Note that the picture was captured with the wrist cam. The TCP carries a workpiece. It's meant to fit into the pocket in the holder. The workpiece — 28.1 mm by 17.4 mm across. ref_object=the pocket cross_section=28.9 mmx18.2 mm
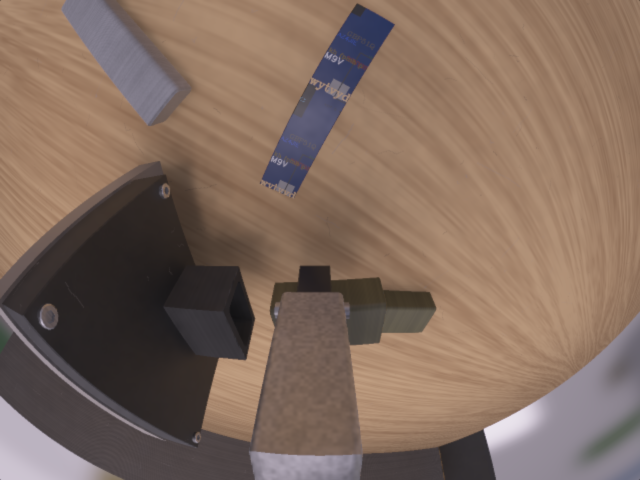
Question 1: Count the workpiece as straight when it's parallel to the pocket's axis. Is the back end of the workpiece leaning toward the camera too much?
Yes
